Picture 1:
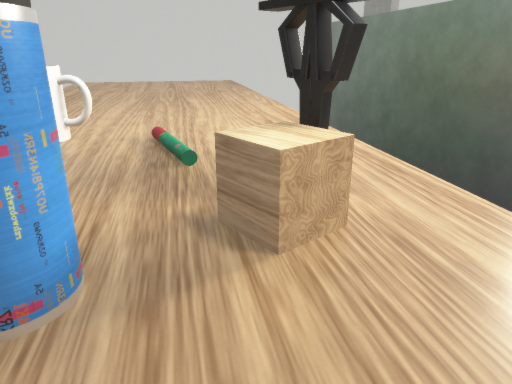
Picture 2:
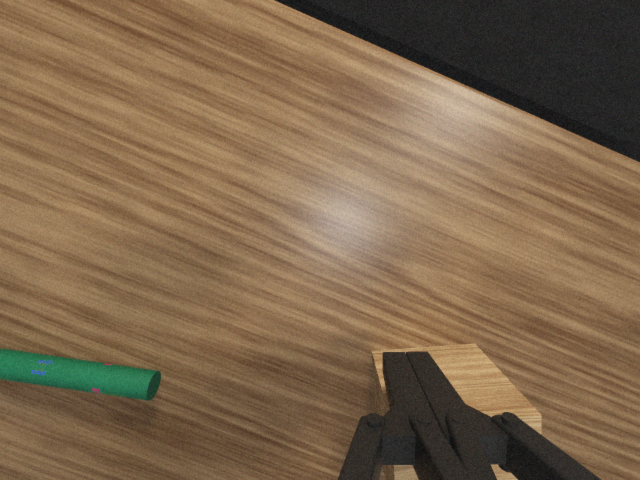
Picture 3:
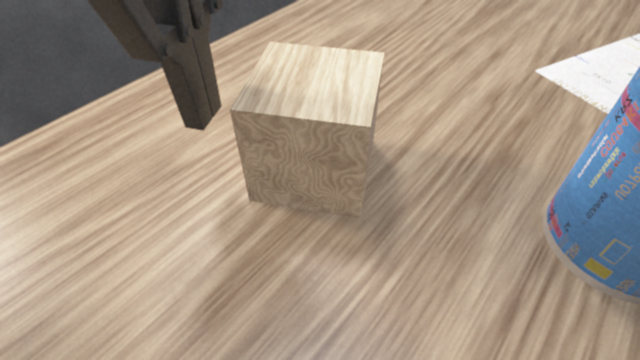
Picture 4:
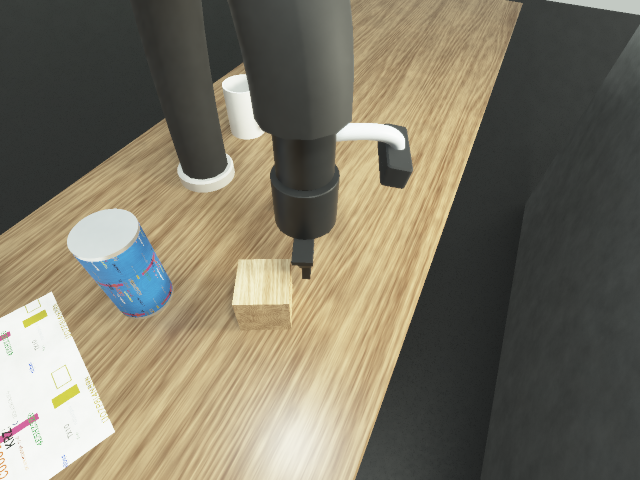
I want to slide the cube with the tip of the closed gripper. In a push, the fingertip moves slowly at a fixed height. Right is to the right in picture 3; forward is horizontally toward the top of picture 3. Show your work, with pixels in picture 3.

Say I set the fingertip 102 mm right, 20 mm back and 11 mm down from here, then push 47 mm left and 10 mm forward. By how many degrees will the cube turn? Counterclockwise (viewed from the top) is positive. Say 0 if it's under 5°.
Center of mass: (314, 128)
Path: (423, 161) to (320, 147)
Looking along the push, its line passes 19 mm left of the center of mass.
Pushing on the left turns it clockwise.
Answer: -17
